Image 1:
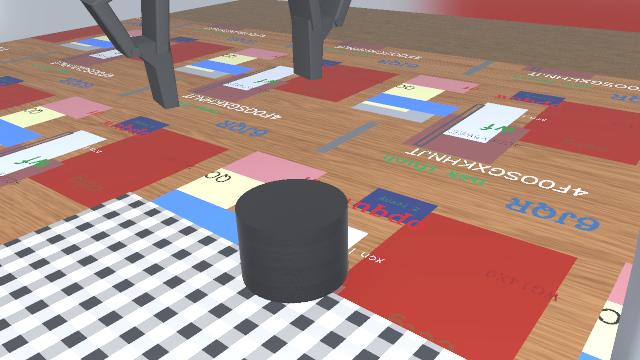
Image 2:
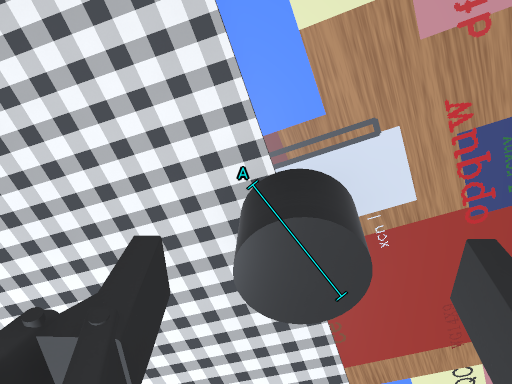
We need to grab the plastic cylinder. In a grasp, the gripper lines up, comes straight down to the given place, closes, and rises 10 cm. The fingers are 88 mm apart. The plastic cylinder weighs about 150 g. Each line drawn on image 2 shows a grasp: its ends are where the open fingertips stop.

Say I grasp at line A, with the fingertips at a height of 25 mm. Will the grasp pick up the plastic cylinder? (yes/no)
yes

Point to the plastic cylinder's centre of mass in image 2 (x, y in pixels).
[299, 245]
